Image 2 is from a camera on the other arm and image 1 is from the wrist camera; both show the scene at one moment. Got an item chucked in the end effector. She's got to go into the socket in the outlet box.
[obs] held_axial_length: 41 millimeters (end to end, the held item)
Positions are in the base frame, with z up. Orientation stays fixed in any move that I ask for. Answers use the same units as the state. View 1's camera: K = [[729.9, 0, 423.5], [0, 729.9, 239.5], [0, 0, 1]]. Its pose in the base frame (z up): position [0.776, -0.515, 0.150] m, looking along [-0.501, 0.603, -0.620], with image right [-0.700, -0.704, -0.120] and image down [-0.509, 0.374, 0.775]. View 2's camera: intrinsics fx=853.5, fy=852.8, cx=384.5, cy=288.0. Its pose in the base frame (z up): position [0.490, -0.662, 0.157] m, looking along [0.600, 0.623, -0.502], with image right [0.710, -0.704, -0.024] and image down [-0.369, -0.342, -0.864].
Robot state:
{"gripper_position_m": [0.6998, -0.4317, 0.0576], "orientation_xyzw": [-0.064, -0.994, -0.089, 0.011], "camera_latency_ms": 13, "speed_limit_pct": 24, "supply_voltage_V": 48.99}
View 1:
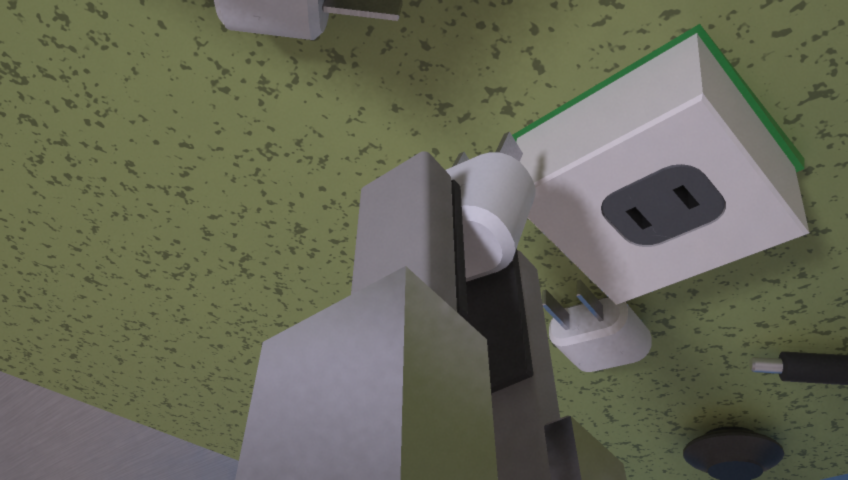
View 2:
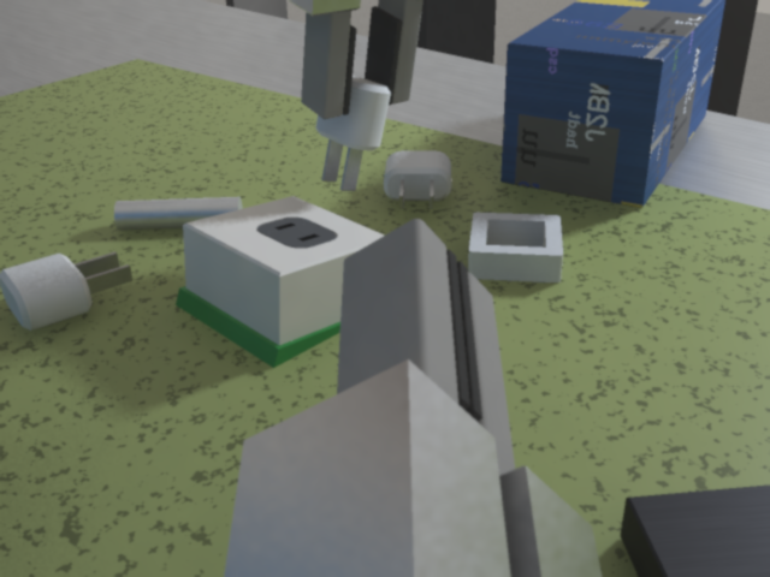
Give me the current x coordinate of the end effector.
0.6998 m

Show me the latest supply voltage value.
48.99 V
